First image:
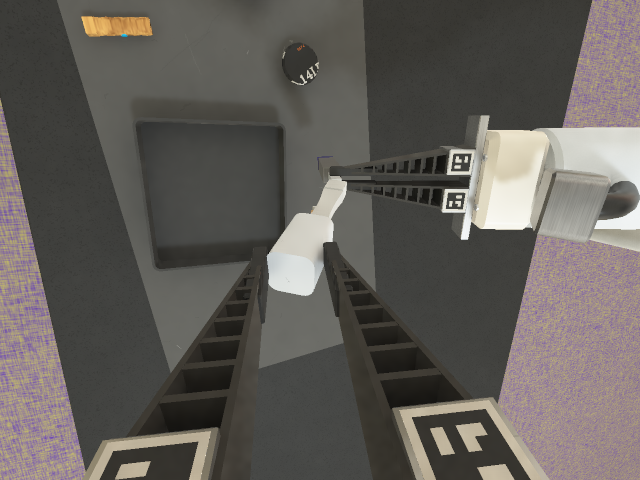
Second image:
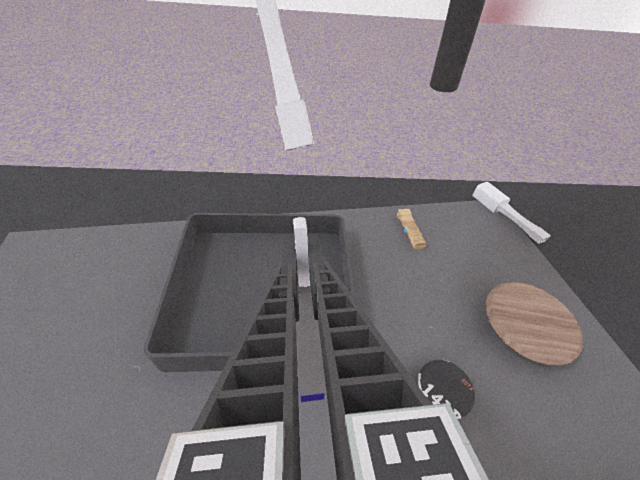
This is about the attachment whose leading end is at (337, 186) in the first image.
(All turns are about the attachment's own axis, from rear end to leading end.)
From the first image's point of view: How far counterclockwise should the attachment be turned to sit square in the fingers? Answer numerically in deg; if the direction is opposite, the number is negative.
3.4
